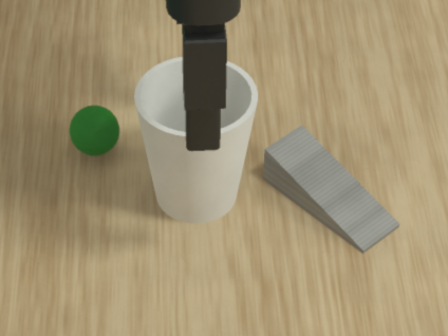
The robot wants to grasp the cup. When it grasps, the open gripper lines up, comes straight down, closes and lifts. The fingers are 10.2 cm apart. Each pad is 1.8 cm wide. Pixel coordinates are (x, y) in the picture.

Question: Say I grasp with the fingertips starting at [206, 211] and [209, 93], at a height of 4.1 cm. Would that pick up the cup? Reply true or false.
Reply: true
